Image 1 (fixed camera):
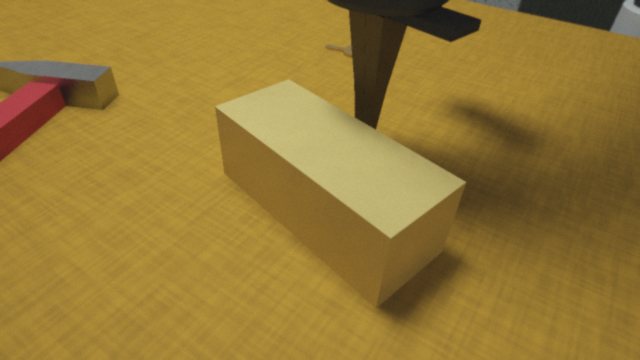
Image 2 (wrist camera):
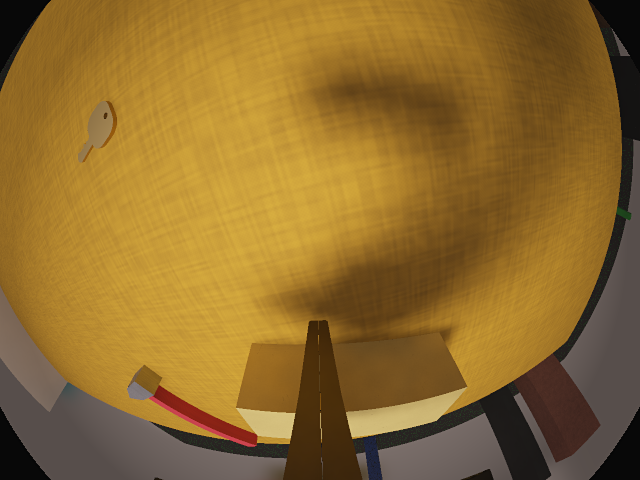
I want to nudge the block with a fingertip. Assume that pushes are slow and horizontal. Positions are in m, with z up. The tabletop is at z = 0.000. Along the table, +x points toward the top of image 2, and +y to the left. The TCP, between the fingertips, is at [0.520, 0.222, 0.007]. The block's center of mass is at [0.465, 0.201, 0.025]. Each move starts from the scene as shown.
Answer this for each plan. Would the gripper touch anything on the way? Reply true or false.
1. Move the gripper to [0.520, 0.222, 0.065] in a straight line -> false
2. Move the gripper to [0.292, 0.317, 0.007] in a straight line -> true
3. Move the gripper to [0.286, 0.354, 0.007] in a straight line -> true
